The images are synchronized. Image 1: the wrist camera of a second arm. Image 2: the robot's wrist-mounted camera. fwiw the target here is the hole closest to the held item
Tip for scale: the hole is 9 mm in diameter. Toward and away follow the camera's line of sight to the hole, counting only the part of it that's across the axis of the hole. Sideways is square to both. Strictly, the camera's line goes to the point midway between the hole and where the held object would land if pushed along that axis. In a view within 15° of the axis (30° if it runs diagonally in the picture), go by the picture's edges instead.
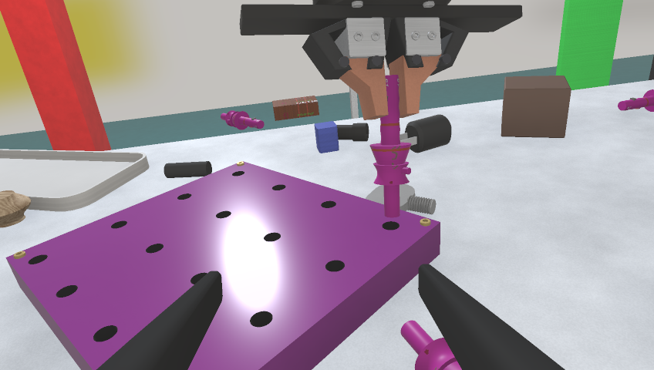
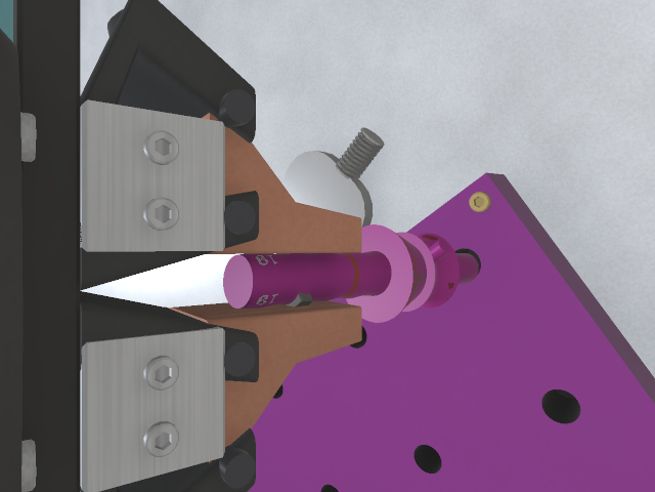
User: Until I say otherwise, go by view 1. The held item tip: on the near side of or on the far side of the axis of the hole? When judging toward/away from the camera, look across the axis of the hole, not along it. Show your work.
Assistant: View 1: tip at [392, 215], hole at [390, 225]
View 2: tip at [465, 267], hole at [464, 264]
Let g be the gap along the axis, d the offset away from view 1's camera, and s the offset to the right in view 1
s ≈ 0.9 mm
In view 1 it looks 5.0 mm out along the axis: 0.86 g + 0.51 d = 5.0
In view 2 it looks 1.0 mm across the axis (down is positive): -0.7 d - 0.71 s = 1.0
Solving: g = 7.2 mm, d = -2.3 mm
=> near side

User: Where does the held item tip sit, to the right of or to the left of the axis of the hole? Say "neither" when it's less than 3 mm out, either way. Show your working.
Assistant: Tip at [392, 215], hole at [390, 225]
Gap along the axis ≈ 7.1 mm
Pushed straight in, it lands at [392, 227]
Its miss has a component of 1.8 px right
Scale that way ≈ 1.96 px/mm
Offset = 1.8 / 1.96 = 0.9 mm
=> neither

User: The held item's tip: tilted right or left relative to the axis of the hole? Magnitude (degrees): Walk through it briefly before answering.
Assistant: Tip at [392, 215]
50 mm back along its center line: [389, 115]
If it were straight, that would be at [388, 119]
The difference has a component of 1.5 px right
At about 2.15 px/mm, that's 1.5 / 2.15 = 0.7 mm
Its rear end leans asin(0.7 / 50) = 1° that way, so its tip points left
=> 1 degree left

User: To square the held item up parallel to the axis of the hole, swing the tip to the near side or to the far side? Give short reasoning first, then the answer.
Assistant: If it were straight, the held item would be seen about 61° from end-on
It's seen about 75° from end-on
Its rear end leans 75 - 61 = 14° to the far side, so its tip points to the near side
=> far side
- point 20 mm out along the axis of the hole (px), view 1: [389, 190]
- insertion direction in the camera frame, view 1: [0.09, 0.90, 0.42]
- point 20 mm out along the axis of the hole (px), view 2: [438, 275]
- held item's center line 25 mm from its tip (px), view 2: [406, 271]
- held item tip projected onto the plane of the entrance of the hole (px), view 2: [473, 264]

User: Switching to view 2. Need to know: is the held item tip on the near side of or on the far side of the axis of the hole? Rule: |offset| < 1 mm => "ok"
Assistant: near side

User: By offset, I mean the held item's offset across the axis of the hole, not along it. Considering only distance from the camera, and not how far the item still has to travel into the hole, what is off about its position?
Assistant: It is too close to the camera
